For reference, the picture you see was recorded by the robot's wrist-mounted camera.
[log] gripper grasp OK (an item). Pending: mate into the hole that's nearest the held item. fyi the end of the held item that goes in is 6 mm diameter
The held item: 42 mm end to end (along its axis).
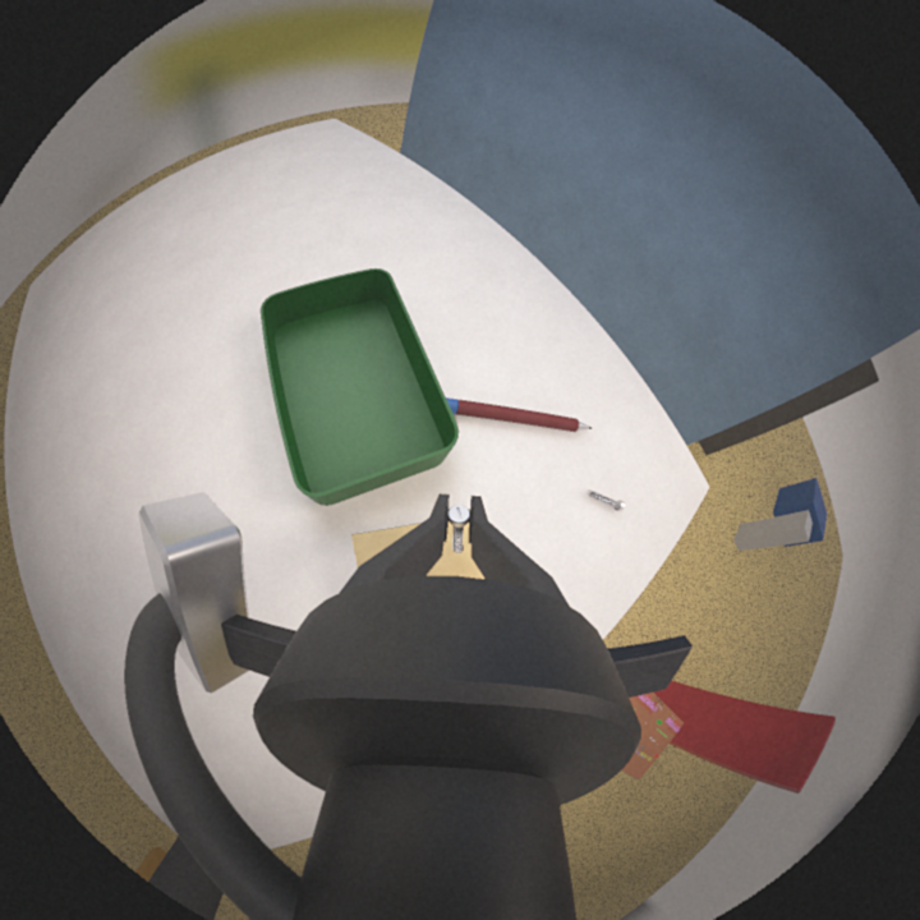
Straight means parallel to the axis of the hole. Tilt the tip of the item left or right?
Left
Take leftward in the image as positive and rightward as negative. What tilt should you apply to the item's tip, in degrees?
10.1°
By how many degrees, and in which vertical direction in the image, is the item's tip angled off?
25.7° down
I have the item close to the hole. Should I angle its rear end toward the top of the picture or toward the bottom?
Bottom
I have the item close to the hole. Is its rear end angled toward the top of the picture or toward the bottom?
Top
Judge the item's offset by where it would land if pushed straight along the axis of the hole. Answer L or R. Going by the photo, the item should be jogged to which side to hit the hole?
R
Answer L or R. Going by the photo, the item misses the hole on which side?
L
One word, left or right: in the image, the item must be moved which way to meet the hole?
right
